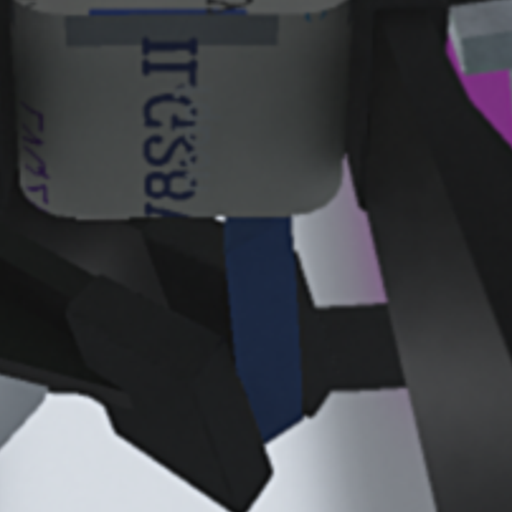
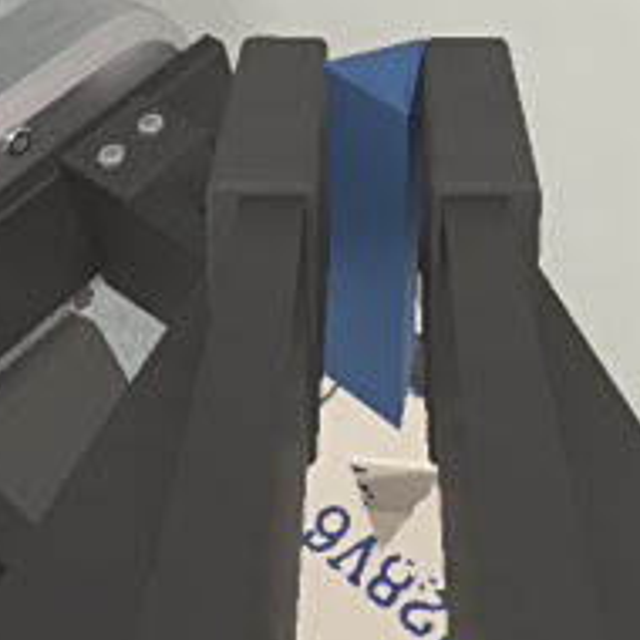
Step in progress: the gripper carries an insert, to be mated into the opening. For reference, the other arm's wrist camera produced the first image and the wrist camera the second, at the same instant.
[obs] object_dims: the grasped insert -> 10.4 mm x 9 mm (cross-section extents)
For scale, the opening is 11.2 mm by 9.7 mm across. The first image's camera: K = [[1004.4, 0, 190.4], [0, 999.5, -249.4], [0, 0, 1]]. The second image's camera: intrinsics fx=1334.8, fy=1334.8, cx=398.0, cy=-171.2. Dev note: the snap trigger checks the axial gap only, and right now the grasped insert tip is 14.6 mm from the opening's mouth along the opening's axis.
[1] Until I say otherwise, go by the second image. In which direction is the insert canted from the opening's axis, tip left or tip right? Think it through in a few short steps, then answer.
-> Tip at (380, 388)
30 mm back along its center line: (382, 189)
If it were straight, that would be at (339, 189)
The difference has a component of 42.5 px right
At about 10.52 px/mm, that's 42.5 / 10.52 = 4.0 mm
Its rear end leans asin(4.0 / 30) = 8° that way, so its tip points left
=> Left

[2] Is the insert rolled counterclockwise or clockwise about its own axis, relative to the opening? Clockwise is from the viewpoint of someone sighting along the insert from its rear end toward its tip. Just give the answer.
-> Counterclockwise

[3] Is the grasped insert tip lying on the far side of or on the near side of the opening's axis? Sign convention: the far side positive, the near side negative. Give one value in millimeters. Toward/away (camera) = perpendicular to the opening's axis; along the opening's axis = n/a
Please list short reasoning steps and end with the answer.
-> The second image: tip at (380, 388), opening at (390, 490)
The first image: tip at (246, 215), opening at (231, 119)
Let g be the gap along the axis, d the offset away from the second image's camera, and s the offset to the right in the second image
s ≈ 1.2 mm
In the second image it looks 9.8 mm out along the axis: 0.55 g + 0.84 d - 0.01 s = 9.8
In the first image it looks 11.8 mm out along the axis: 0.77 g + 0.48 d - 0.42 s = 11.8
Solving: g = 14.7 mm, d = 2.1 mm
=> +2.1

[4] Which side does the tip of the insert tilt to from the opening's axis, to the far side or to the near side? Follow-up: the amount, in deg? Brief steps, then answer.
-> If it were straight, the insert would be seen about 37° from end-on
It's seen about 36° from end-on
Its rear end leans 37 - 36 = 1° to the near side, so its tip points to the far side
=> Far side, 1 degree
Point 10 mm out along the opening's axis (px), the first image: (229, 182)
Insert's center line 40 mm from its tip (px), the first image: (262, 401)
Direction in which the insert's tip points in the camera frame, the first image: [-0.08, -0.90, -0.43]
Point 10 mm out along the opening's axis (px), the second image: (379, 435)
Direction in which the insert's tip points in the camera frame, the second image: [-0.01, 0.85, 0.52]
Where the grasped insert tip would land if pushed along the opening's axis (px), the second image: (397, 470)
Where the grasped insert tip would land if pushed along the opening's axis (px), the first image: (248, 124)

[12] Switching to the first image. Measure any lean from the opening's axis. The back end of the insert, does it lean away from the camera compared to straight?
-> Yes

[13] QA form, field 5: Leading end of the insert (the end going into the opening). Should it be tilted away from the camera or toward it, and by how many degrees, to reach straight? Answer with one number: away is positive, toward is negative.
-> 7°
